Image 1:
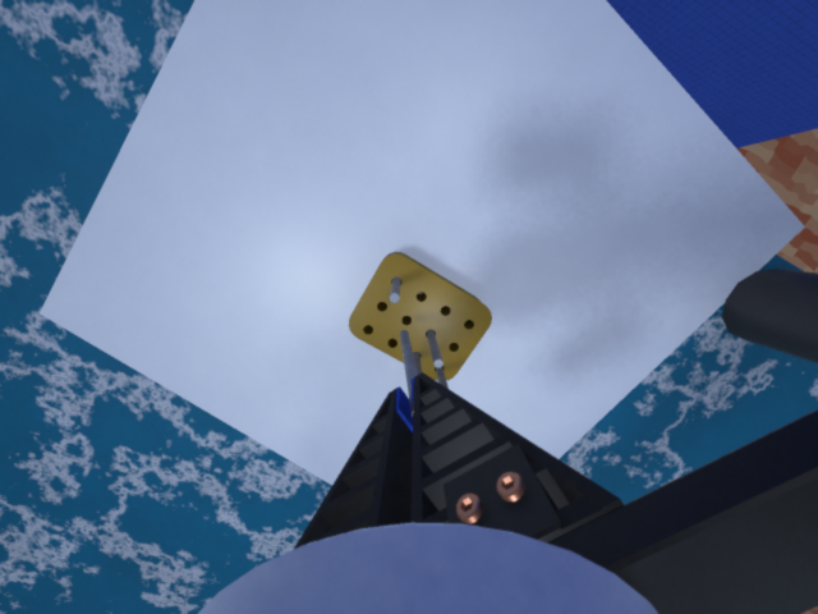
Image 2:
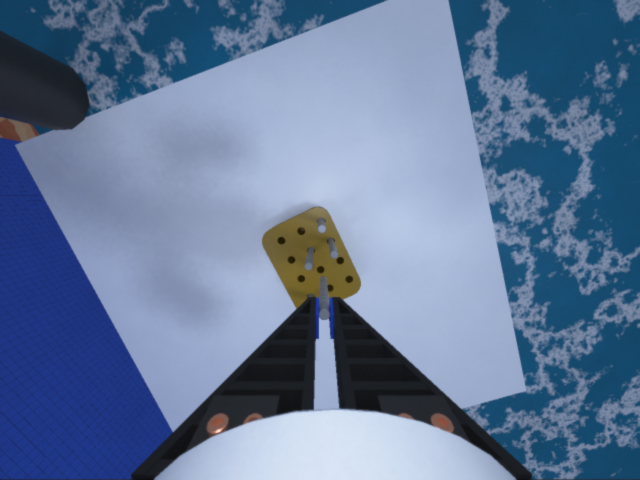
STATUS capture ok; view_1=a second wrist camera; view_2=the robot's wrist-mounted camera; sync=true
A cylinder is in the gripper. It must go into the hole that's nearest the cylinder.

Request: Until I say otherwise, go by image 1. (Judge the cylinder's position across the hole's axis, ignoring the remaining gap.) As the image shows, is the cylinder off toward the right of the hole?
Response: No
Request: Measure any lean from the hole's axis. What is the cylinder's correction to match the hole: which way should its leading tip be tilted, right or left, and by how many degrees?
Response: Right, 4 degrees
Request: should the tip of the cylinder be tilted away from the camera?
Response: yes
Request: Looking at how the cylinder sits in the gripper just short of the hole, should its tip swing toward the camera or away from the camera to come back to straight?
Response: Its tip should swing 5° away from the camera.
